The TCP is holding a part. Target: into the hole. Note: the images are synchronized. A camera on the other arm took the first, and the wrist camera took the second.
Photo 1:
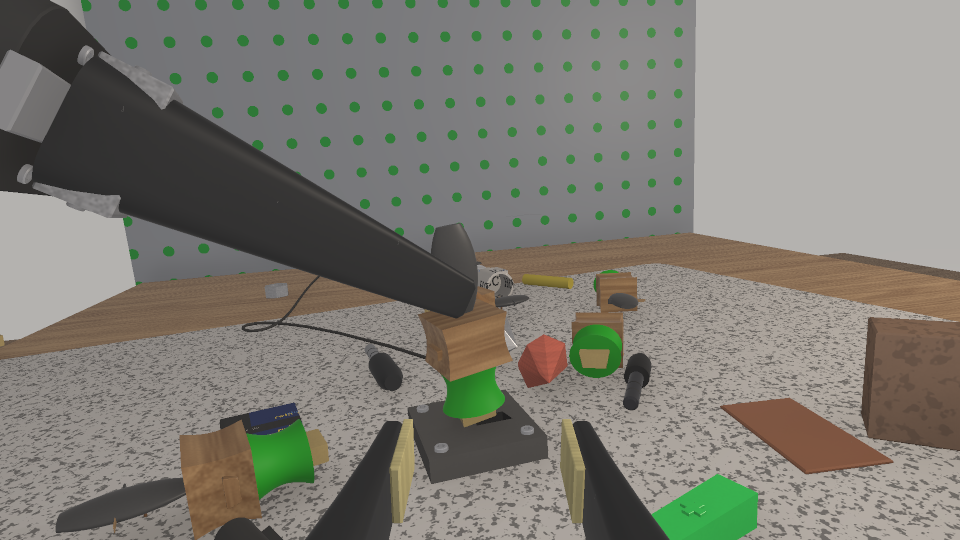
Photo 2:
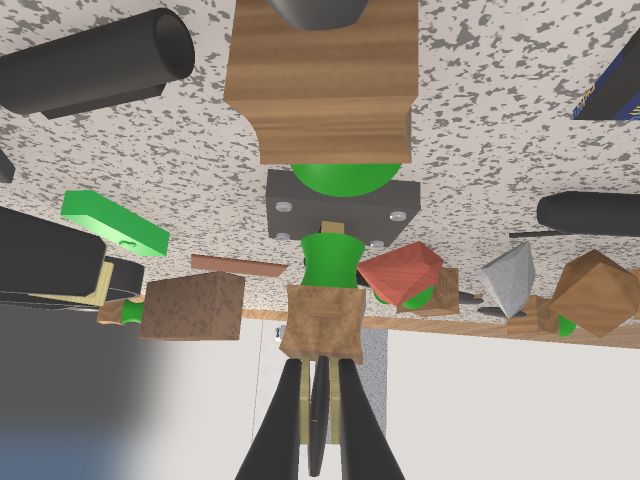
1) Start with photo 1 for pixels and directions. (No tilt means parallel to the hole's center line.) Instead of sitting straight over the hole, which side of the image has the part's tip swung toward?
Right
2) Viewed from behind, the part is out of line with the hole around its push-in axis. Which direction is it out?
Counterclockwise
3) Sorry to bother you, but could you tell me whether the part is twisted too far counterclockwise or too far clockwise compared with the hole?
Counterclockwise
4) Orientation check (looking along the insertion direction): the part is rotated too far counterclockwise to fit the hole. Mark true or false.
True
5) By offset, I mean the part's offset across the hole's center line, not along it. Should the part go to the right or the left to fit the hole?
It should go to the right.
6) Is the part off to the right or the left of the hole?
It's off to the left.
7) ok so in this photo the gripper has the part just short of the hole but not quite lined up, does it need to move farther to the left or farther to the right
farther to the right
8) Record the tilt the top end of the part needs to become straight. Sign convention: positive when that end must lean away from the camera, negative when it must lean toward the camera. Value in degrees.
3°
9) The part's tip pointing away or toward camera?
away
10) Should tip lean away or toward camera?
toward
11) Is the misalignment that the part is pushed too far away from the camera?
No
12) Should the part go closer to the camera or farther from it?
Farther
